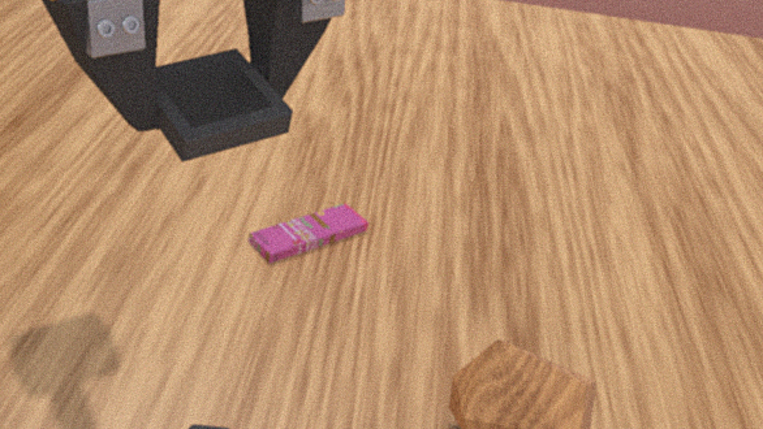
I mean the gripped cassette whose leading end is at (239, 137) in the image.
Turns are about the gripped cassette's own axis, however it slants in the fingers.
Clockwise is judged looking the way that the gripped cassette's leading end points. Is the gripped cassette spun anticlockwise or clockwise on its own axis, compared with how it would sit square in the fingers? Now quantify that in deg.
Clockwise, 3°
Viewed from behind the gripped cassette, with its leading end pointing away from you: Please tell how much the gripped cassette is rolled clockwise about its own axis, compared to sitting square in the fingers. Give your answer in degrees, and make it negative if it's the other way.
+3
